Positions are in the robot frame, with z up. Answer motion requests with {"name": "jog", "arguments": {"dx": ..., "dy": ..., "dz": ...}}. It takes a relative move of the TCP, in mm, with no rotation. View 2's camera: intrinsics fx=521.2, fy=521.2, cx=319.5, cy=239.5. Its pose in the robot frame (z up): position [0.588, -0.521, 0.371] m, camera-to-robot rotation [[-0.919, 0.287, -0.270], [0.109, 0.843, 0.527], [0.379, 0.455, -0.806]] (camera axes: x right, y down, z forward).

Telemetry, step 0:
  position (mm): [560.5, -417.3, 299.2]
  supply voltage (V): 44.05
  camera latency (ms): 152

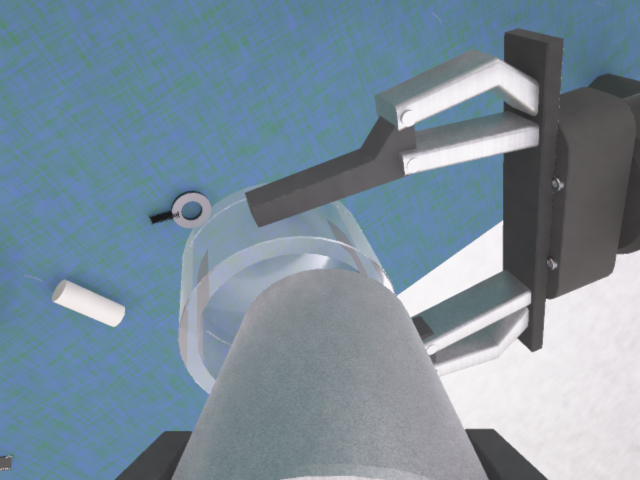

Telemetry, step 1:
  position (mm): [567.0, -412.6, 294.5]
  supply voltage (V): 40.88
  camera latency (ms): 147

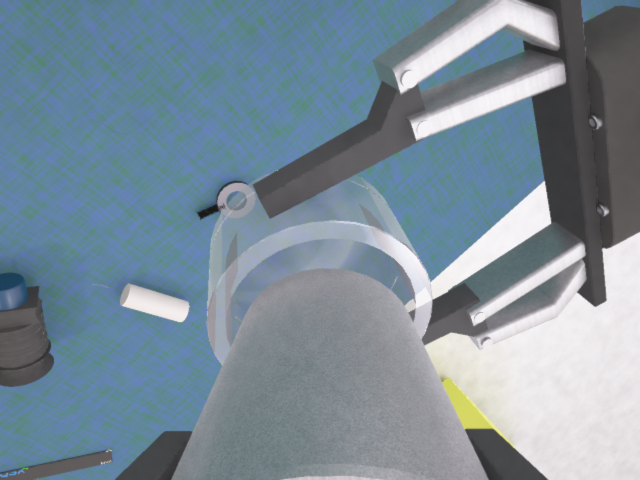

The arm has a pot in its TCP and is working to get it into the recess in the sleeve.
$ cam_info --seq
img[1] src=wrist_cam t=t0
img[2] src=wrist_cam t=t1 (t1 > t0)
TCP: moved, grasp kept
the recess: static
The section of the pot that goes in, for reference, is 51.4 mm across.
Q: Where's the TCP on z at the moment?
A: 294.5
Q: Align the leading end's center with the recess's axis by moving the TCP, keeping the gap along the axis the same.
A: {"name": "jog", "arguments": {"dx": -0.1, "dy": -2.6, "dz": 0.0}}
